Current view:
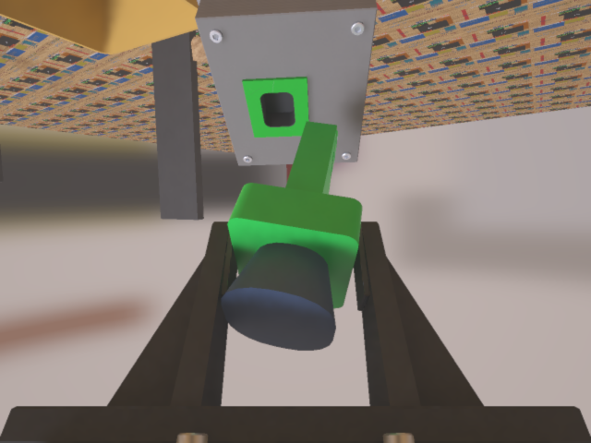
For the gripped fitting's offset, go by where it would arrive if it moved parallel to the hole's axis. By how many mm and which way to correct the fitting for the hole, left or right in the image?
16.8 mm left
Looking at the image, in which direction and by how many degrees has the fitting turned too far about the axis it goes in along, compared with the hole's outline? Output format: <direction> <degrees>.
clockwise 3
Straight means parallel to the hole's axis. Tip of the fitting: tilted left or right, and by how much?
Right by 11°
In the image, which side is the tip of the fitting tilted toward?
Right
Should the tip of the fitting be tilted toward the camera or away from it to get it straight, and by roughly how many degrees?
Toward the camera, 8°
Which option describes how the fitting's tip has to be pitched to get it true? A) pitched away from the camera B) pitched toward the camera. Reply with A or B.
B
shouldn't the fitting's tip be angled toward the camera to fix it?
yes
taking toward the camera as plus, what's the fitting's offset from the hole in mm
+1.1 mm
